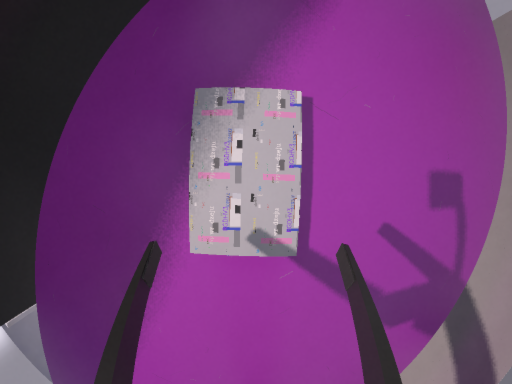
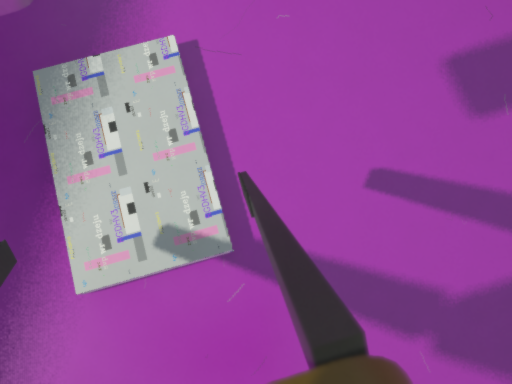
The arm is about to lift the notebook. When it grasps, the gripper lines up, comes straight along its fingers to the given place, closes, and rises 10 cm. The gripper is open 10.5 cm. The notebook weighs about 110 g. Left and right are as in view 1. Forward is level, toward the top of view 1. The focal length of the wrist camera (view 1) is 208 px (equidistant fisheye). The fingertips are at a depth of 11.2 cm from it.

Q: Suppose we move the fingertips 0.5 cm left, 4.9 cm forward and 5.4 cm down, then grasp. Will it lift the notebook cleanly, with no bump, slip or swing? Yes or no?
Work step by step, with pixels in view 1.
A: Open fingertips: [178, 167] and [307, 169]
Their height above the table: 0.8 cm
Way in: clear.
The fingers overlap it by 0.9 cm from their tips.
Width at the pads: 8.7 cm
Once gripped, the pads press on it head-on.
Weight: about 110 g
Center of mass: [245, 170]
The pads can hold that.
Answer: Yes
